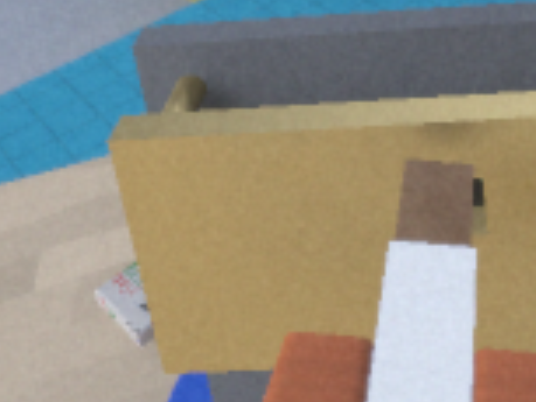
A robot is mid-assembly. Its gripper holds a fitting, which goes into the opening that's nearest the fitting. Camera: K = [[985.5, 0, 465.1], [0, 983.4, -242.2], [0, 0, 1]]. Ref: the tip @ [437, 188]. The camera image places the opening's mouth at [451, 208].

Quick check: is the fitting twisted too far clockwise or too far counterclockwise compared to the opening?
clockwise

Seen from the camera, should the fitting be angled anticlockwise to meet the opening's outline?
Yes

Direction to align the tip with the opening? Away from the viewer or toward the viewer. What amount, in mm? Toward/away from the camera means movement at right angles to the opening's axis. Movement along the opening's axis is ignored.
Away, 10.5 mm

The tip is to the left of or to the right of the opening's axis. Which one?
Left

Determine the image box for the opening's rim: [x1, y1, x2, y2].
[415, 179, 488, 237]

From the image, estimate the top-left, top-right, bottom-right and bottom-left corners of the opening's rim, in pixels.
[415, 183], [482, 179], [488, 233], [422, 237]

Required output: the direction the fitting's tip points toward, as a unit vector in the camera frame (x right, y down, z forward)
[0.03, -0.30, 0.95]

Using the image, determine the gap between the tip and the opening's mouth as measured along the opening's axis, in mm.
8.0 mm

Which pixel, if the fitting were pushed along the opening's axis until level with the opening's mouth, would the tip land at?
[440, 147]

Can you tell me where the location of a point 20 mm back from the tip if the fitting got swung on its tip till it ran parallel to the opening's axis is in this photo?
[427, 312]

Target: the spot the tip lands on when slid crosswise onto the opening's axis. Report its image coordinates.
[449, 251]
